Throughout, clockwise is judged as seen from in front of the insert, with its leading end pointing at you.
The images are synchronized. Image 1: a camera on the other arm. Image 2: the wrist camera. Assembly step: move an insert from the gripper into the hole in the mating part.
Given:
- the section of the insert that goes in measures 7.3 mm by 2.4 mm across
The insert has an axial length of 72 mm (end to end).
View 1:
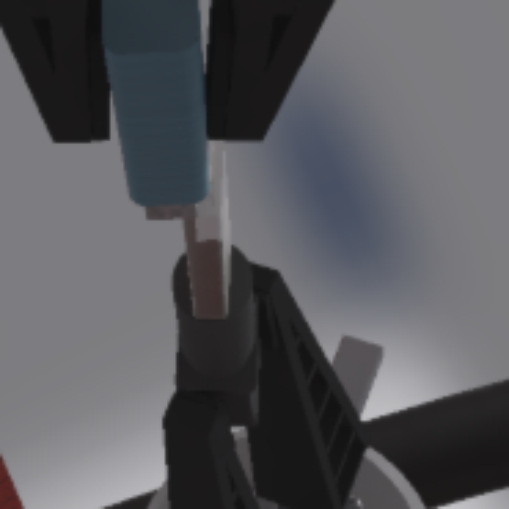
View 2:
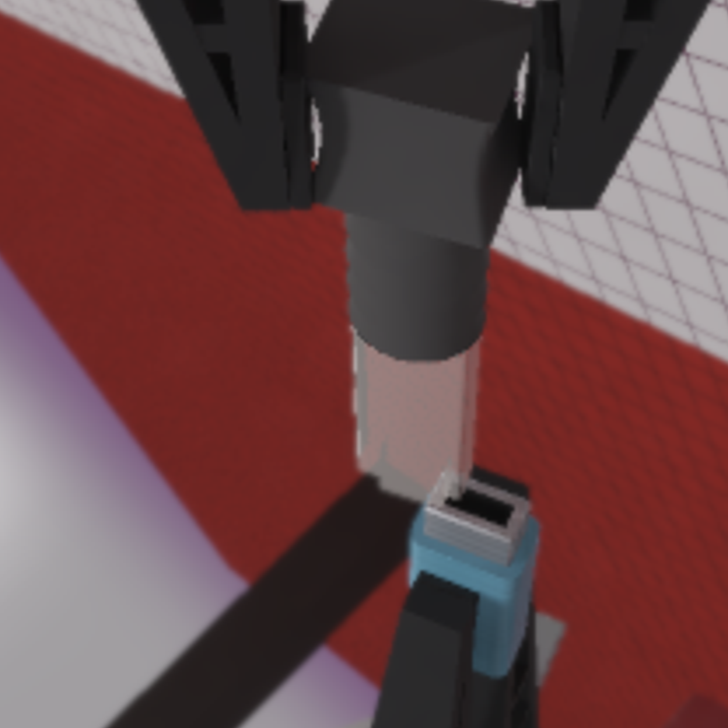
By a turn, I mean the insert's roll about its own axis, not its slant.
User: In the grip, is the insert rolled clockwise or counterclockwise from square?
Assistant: counterclockwise
